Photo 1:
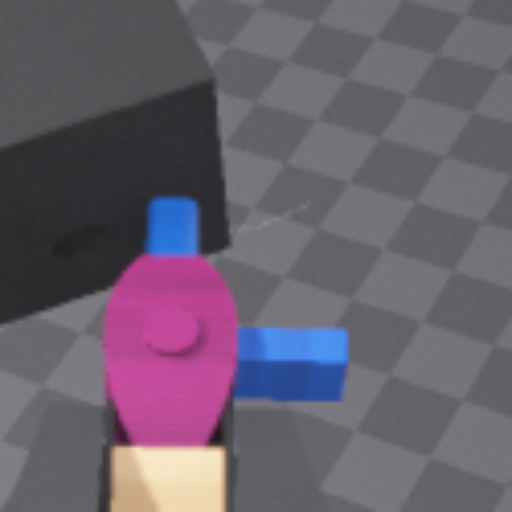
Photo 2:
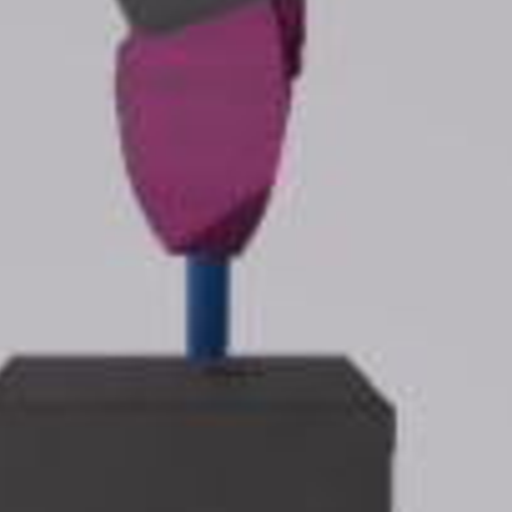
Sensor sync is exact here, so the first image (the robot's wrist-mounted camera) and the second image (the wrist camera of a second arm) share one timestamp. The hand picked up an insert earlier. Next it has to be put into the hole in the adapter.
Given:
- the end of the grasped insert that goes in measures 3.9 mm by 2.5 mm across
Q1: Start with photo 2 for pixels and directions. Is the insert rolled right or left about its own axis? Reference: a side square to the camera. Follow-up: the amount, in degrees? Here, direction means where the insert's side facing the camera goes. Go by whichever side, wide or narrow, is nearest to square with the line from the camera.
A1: Unclear from this view: probably between 24 degrees left and 10 degrees right. I'd look again from closer, or from another side.
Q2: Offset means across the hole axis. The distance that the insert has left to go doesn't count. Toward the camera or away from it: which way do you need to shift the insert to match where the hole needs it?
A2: Toward
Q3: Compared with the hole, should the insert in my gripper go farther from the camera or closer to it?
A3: It should go closer to the camera.
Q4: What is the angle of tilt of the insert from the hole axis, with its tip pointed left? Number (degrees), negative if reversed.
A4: 0
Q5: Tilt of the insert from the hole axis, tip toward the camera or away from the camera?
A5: away
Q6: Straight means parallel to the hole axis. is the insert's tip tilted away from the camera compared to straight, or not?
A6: yes
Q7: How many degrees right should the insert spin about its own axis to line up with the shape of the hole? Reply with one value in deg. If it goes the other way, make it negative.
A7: 6
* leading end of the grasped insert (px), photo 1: [173, 207]
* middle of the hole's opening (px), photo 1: [82, 241]
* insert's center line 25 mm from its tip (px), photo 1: [167, 487]
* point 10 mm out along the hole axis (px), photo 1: [123, 338]
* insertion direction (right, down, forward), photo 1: [-0.33, -0.78, 0.54]
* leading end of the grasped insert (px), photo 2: [207, 345]
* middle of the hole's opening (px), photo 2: [234, 371]
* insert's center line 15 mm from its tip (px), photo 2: [209, 80]
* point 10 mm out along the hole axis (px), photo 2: [237, 177]
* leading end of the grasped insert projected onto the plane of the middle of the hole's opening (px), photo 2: [207, 360]
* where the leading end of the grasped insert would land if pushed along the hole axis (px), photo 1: [169, 200]
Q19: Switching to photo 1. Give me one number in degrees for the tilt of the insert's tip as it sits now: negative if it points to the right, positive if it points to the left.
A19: -20°
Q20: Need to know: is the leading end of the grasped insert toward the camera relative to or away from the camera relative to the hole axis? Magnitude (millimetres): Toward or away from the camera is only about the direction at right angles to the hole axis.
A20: toward, 0.2 mm
